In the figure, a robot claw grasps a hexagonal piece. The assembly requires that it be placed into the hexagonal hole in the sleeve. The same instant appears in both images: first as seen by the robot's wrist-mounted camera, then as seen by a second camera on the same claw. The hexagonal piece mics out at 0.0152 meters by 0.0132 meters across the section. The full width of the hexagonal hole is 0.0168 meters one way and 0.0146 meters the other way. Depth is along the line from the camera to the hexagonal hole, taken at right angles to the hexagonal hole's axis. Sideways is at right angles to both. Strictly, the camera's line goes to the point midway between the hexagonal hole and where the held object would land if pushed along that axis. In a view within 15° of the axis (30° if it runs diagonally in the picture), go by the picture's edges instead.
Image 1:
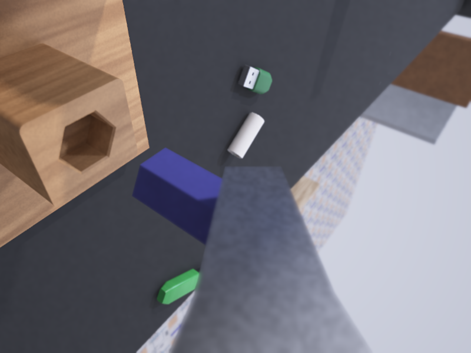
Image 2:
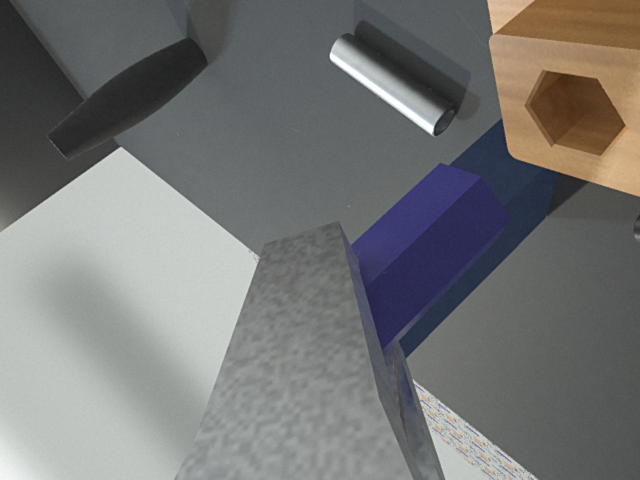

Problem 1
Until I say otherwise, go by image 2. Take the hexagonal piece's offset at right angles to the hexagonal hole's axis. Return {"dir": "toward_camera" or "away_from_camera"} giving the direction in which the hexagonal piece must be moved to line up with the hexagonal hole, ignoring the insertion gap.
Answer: {"dir": "toward_camera"}
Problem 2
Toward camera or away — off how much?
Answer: 1 mm away from the camera.
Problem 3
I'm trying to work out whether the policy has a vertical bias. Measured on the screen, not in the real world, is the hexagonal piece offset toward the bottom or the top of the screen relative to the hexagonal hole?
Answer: Top
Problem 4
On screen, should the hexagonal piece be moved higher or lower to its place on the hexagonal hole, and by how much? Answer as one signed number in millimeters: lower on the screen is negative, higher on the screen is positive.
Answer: -1 mm
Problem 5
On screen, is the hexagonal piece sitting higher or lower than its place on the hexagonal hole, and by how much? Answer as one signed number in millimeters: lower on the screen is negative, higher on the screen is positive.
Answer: +1 mm
